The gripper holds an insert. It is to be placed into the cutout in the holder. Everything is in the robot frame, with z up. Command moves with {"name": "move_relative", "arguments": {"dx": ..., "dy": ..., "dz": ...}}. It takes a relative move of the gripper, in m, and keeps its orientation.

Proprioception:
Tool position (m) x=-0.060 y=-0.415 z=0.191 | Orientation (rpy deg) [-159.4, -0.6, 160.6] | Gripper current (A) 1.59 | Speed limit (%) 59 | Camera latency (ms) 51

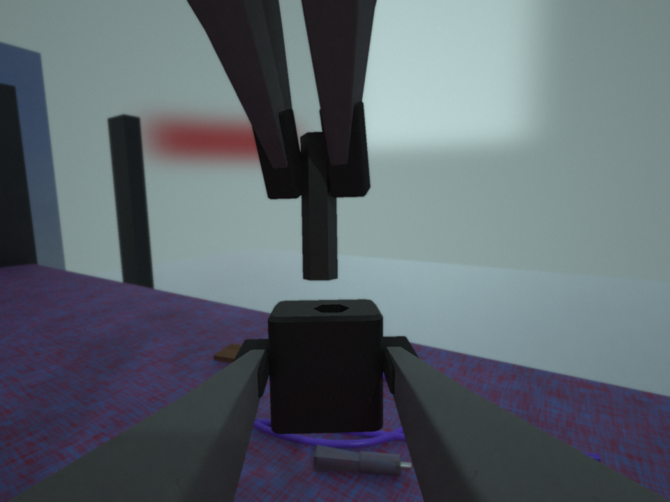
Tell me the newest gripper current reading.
1.59 A

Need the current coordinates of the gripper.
x=-0.060 y=-0.415 z=0.191
